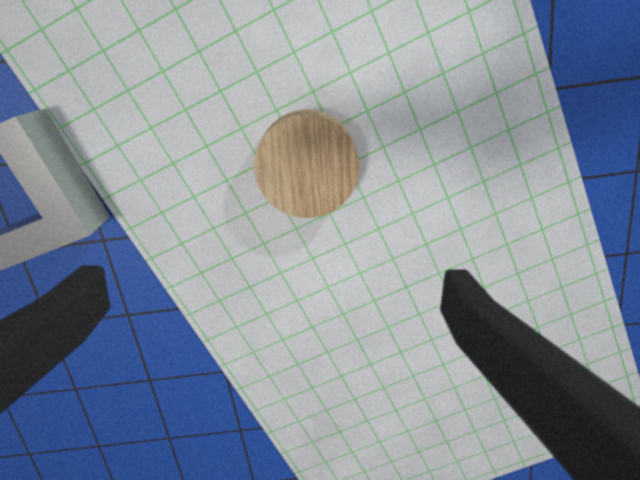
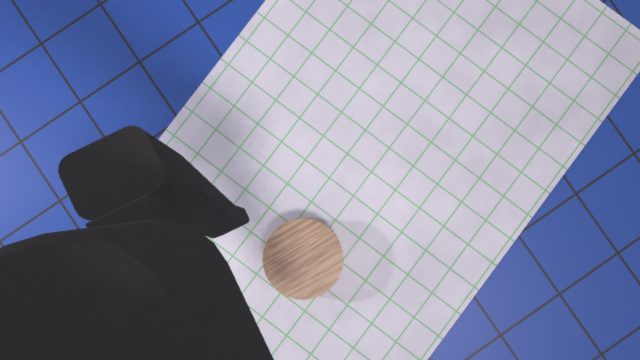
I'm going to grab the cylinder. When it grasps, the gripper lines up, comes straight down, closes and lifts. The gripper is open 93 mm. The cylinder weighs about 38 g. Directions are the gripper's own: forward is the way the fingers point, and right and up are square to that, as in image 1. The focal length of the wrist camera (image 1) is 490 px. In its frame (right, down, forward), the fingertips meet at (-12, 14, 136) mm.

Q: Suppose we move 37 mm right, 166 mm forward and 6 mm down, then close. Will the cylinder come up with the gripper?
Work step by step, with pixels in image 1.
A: Open fingertips: (280, 164) and (435, 166)
Their height above the table: 11 mm
Way in: a finger hits the cylinder at (279, 177).
Answer: No

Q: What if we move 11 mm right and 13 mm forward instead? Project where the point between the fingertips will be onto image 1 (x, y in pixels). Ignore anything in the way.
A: (314, 270)

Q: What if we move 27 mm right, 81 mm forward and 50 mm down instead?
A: (346, 300)

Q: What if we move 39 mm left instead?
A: (135, 288)

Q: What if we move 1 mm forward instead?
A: (275, 288)
